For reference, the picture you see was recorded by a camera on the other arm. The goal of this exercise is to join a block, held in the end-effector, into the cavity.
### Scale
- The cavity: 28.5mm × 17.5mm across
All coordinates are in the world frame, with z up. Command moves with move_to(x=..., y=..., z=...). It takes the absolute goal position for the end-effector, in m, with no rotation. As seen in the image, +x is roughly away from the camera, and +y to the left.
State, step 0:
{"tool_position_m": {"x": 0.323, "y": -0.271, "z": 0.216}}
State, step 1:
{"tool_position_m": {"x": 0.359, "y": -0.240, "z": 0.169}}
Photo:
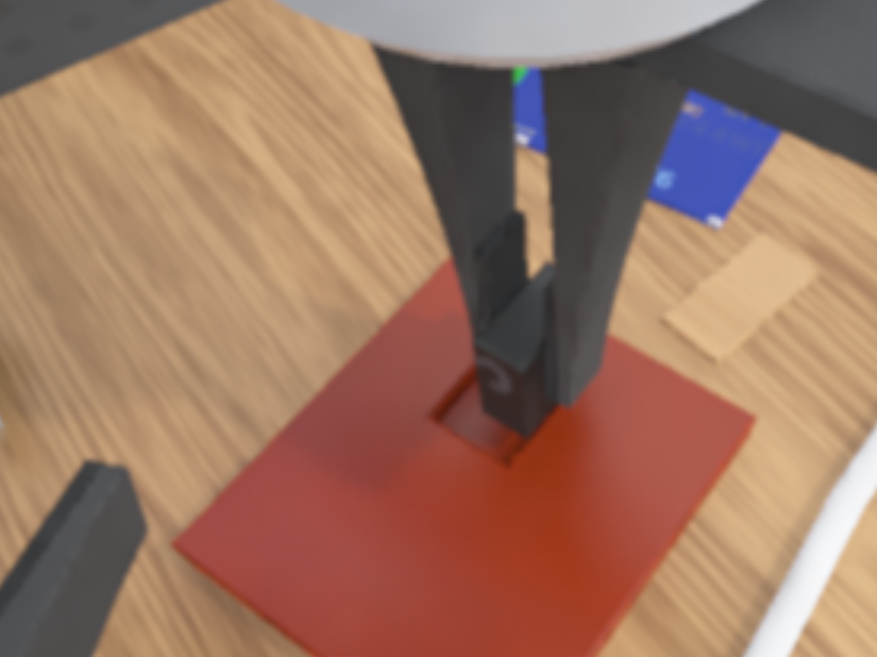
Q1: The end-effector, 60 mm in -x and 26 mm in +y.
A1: move_to(x=0.299, y=-0.214, z=0.169)
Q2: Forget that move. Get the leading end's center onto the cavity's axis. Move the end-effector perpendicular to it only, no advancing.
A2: move_to(x=0.360, y=-0.235, z=0.169)
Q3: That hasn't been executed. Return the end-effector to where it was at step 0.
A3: move_to(x=0.323, y=-0.271, z=0.216)
